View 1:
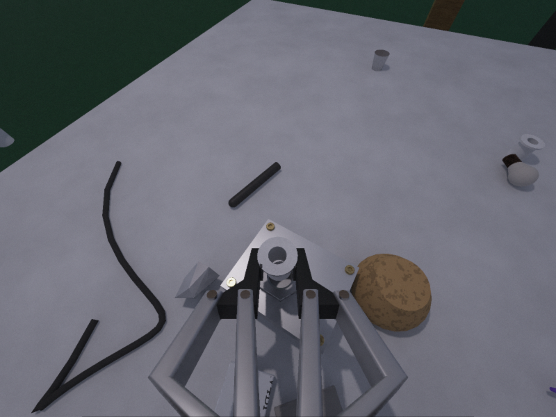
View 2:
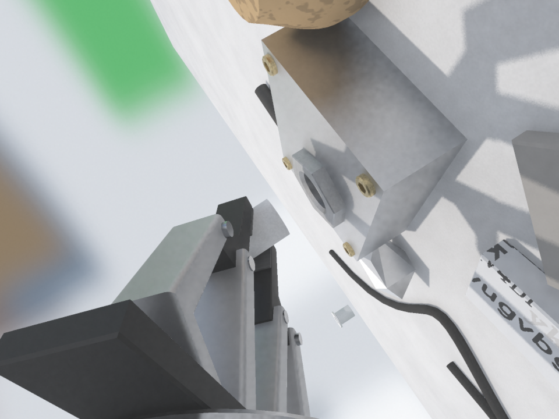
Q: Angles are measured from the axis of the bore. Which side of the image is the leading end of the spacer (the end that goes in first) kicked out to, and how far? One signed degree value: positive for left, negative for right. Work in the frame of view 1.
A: -2°

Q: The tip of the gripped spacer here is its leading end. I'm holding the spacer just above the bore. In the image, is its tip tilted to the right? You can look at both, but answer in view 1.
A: Yes

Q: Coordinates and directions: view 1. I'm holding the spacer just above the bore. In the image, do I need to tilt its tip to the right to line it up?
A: No

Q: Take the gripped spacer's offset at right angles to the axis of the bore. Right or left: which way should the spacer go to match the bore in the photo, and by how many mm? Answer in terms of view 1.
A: Right, 1 mm
